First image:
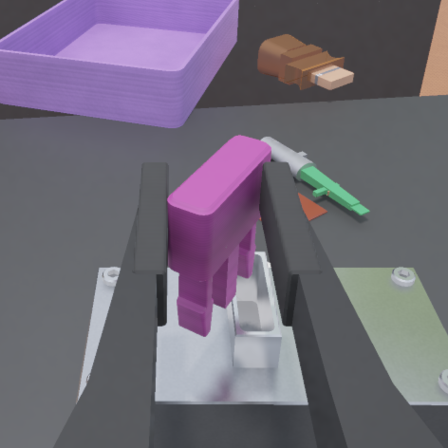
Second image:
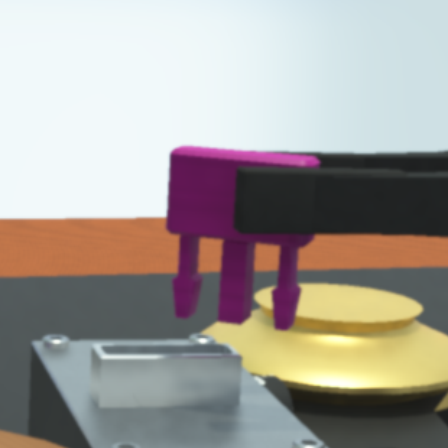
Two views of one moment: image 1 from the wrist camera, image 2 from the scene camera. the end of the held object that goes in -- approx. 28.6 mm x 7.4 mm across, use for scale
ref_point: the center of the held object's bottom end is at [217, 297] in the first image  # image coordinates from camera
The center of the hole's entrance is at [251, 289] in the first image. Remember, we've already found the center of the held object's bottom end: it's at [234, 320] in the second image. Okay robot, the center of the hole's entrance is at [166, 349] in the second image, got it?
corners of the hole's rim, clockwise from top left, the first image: [230, 254], [261, 254], [275, 331], [240, 331]
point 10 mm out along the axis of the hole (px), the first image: [253, 261]
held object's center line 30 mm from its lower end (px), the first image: [221, 198]
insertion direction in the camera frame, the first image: [0.01, 0.86, 0.52]
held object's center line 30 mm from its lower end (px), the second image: [242, 188]
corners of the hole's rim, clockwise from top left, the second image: [98, 345], [224, 344], [235, 353], [106, 355]
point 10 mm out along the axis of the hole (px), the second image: [169, 306]
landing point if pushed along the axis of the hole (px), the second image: [232, 360]
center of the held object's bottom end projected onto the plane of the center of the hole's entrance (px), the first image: [215, 324]
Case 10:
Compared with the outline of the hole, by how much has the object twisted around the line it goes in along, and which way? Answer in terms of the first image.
Clockwise, 31°.
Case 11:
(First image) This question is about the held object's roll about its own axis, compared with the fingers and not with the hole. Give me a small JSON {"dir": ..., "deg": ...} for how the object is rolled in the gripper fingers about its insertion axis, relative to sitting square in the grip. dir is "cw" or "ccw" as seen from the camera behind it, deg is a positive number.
{"dir": "cw", "deg": 31}
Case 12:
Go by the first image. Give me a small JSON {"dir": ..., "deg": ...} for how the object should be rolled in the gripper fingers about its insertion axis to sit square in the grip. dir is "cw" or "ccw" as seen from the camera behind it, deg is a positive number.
{"dir": "ccw", "deg": 31}
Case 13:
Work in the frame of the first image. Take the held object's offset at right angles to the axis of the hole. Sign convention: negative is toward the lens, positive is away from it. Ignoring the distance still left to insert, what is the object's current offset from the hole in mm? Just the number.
-13.8
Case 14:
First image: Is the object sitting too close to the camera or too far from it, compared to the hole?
Too close
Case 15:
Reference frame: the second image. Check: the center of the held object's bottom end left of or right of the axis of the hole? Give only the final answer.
right
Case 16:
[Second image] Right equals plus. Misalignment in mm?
14.9 mm
